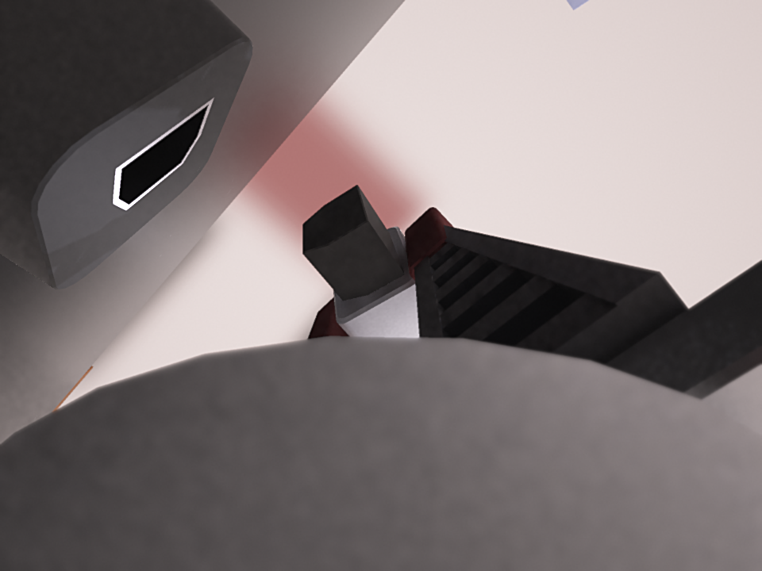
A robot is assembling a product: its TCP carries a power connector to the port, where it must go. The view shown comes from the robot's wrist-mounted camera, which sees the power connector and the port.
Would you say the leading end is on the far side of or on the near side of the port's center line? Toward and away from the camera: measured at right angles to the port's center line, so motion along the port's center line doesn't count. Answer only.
Far side
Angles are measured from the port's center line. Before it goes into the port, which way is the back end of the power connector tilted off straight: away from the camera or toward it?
The back end is tilted 19° away from the camera.
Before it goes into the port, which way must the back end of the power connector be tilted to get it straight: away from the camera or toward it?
The back end must be tilted 19° toward the camera.
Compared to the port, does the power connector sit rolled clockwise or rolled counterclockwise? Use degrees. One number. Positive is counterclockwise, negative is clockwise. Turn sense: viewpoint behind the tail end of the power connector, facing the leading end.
-37
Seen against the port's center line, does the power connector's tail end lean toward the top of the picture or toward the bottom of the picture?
Down
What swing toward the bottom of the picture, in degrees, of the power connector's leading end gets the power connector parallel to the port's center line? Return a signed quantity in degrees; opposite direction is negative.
10
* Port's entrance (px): [161, 160]
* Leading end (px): [331, 219]
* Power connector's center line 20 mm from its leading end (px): [381, 286]
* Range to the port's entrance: 7.3 cm
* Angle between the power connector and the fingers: 106 degrees
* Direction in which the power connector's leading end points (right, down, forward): [-0.49, -0.66, -0.57]
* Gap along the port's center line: 26.3 mm
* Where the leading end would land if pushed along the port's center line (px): [218, 118]
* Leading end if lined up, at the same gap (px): [295, 268]
